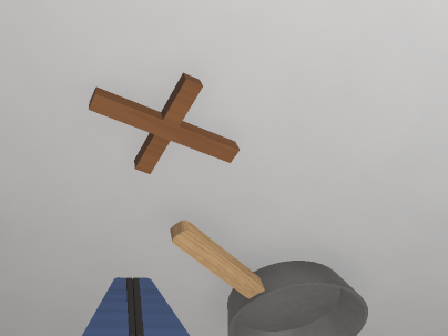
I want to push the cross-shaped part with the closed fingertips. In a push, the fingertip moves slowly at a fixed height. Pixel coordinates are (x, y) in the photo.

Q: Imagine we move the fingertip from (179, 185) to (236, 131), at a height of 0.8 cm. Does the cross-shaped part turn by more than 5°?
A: Yes
